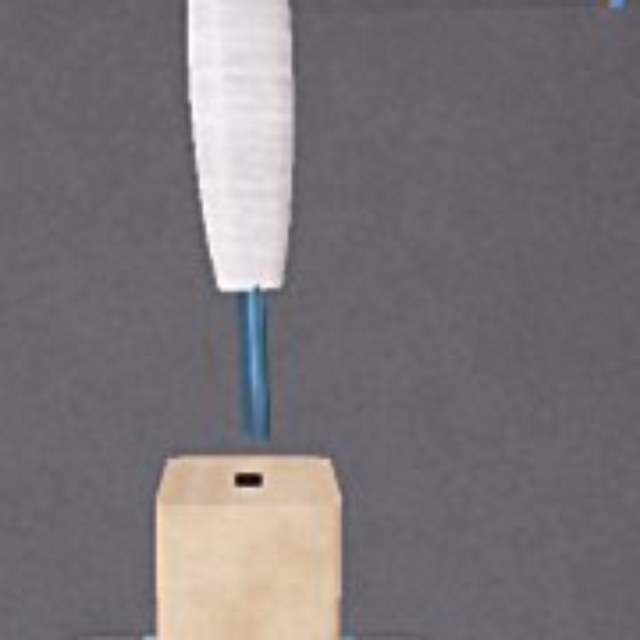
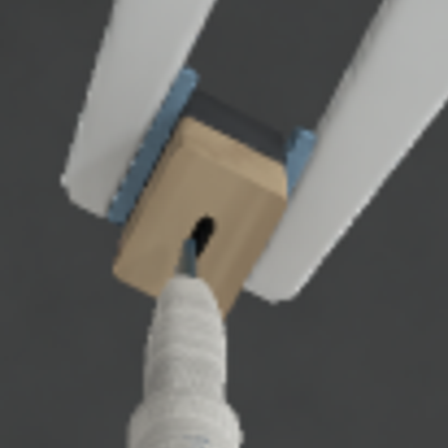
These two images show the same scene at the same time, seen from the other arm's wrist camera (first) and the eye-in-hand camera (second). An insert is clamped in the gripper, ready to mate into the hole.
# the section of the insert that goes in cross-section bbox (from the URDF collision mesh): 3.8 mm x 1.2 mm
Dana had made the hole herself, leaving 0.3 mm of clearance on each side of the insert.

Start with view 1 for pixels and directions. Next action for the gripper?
Tilt the insert's tail end 3° right, pivoting on its leading end. Twist it 14° clockwise, as seen from its tail end. Move the insert 1.4 mm closer to the camera. Then guide it straight in.
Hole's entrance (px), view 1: (248, 479)
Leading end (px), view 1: (256, 434)
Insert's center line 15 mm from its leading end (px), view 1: (245, 190)
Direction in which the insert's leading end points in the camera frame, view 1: [0.04, 0.97, 0.23]
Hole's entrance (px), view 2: (199, 238)
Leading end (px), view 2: (186, 258)
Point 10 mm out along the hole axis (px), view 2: (195, 276)
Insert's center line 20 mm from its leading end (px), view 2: (185, 350)
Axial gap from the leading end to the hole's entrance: 2.6 mm
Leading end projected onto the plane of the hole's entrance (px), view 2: (187, 249)
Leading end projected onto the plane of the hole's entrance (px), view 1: (256, 474)
